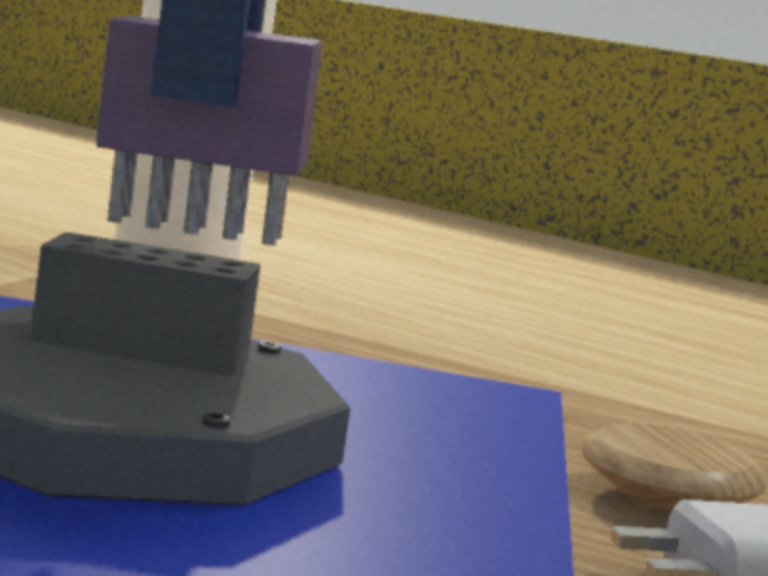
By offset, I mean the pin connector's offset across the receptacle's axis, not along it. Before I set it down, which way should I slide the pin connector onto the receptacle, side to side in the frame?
Left
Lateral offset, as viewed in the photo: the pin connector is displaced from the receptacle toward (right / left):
Right
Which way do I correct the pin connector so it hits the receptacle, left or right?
left
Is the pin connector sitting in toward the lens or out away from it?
in
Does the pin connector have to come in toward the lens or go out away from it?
out
